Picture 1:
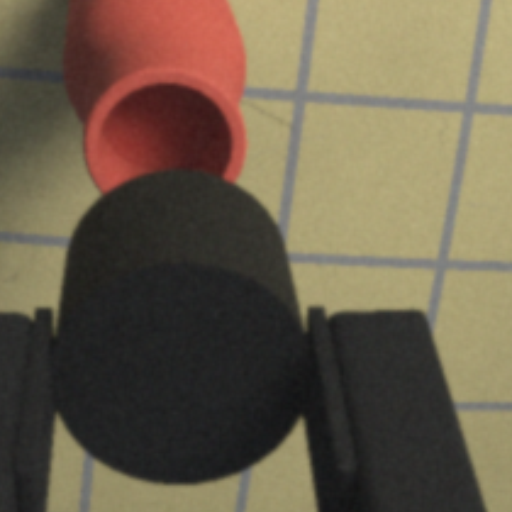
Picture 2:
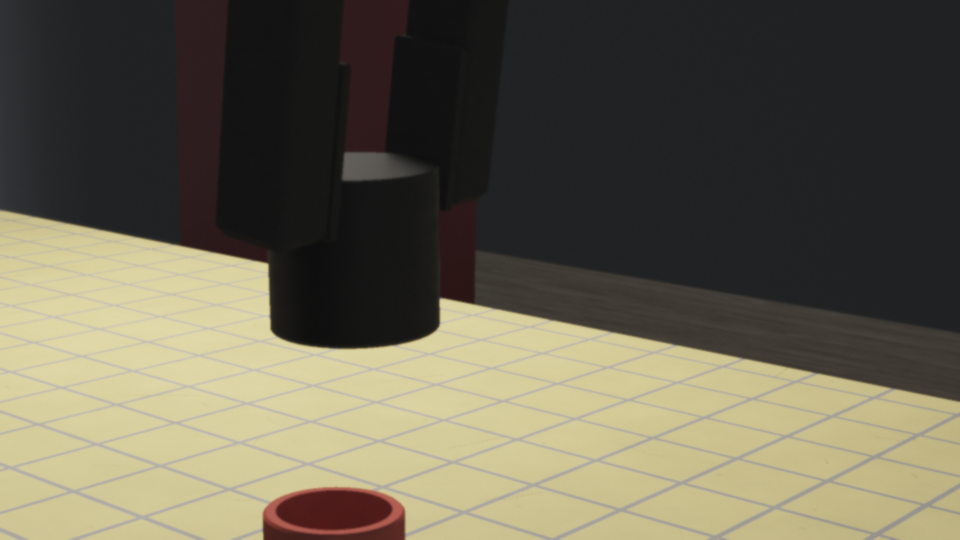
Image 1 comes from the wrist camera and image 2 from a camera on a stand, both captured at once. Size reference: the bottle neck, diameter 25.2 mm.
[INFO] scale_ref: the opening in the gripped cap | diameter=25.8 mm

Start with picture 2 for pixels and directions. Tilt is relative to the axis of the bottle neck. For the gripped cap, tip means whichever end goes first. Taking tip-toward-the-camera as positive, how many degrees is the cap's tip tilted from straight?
-1.6 degrees
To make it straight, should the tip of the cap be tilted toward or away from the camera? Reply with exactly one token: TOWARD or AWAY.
TOWARD
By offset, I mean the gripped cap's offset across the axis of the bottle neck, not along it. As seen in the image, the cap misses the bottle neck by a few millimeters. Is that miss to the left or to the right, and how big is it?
To the right, 4 mm
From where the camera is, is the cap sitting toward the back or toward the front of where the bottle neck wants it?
front
